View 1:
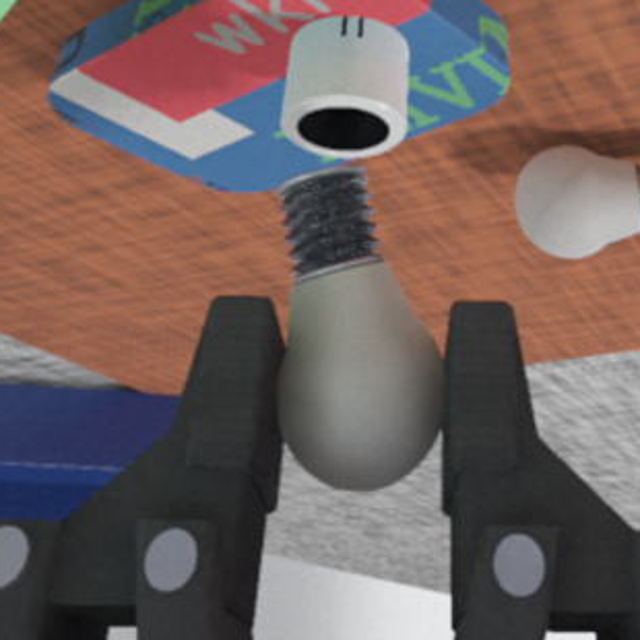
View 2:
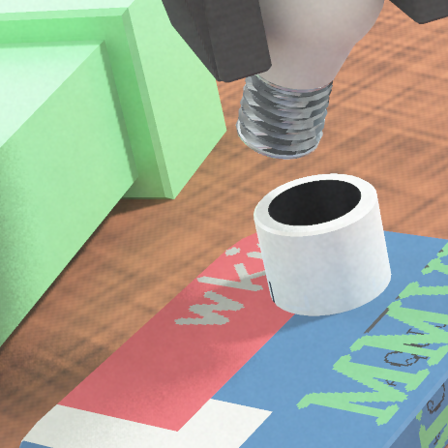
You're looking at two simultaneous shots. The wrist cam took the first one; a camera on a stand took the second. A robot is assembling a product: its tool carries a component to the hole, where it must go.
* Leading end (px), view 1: (320, 176)
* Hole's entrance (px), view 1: (343, 129)
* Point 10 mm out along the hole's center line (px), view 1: (337, 199)
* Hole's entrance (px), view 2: (314, 202)
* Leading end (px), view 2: (278, 135)
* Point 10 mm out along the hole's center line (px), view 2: (301, 137)
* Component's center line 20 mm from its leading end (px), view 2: (303, 12)
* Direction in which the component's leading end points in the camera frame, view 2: [-0.16, 0.77, 0.62]
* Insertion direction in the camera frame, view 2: [0.19, 0.87, 0.46]
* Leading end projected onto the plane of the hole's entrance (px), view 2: (290, 193)
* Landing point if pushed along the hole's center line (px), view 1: (326, 112)

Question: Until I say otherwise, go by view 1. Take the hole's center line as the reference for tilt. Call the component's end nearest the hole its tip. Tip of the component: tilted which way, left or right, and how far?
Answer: 17° to the left

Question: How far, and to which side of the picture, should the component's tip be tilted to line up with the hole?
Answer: 17° to the right

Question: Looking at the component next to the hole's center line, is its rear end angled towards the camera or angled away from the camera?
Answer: Away

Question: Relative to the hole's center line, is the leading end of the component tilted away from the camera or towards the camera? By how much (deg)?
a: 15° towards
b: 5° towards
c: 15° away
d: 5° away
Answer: a

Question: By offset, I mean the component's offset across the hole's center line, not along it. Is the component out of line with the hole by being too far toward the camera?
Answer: Yes

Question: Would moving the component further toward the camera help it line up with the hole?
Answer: No

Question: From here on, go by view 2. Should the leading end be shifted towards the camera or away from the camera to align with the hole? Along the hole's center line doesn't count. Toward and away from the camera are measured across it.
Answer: Towards

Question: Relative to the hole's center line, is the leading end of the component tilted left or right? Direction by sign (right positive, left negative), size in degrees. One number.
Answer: -19

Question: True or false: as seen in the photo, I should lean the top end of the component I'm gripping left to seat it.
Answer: True
